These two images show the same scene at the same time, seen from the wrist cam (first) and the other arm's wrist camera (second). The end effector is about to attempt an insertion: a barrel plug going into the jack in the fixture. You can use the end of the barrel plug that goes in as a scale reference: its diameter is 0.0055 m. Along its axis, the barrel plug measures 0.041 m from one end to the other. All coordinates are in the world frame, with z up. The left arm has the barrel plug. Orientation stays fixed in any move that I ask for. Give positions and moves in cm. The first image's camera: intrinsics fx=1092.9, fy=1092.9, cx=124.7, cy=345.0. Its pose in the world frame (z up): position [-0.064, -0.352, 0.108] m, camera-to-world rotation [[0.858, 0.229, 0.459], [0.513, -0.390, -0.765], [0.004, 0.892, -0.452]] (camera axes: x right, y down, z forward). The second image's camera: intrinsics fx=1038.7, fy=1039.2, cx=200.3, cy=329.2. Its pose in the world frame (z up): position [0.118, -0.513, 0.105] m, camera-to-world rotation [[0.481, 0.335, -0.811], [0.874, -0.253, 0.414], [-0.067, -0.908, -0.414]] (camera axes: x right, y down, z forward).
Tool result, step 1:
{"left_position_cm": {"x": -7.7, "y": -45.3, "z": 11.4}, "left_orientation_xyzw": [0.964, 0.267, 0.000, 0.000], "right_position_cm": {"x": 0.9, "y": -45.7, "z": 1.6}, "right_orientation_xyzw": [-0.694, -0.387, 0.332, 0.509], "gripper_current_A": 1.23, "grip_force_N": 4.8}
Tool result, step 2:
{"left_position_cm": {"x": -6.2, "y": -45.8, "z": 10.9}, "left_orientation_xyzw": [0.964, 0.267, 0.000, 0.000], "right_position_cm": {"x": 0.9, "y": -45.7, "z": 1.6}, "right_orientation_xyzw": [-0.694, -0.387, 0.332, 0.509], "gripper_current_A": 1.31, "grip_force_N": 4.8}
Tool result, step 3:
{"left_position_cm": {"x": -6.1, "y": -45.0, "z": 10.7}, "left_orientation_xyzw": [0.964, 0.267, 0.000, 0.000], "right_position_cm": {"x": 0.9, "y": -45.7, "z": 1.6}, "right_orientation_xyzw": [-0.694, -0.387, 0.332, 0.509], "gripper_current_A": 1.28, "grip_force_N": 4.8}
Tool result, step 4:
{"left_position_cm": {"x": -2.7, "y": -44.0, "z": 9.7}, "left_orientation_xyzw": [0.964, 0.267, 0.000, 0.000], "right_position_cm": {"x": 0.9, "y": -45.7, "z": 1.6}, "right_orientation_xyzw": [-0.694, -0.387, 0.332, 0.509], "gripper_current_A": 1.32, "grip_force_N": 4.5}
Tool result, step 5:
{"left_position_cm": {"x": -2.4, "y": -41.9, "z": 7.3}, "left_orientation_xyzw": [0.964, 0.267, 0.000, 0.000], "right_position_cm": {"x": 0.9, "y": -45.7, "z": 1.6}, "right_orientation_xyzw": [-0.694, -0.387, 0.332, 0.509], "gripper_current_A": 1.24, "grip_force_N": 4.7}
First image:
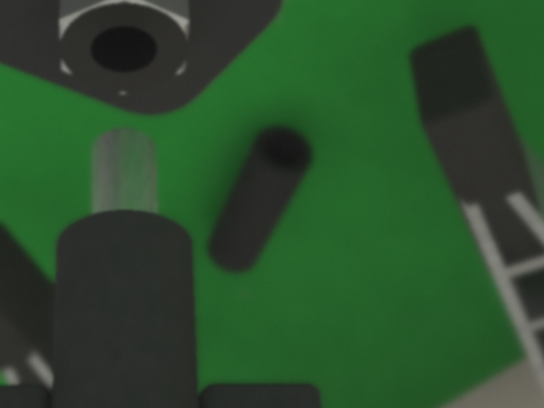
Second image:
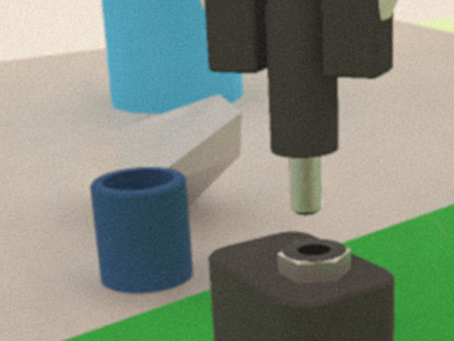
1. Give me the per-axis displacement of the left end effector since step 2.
{"x": 3.8, "y": 3.9, "z": -3.6}
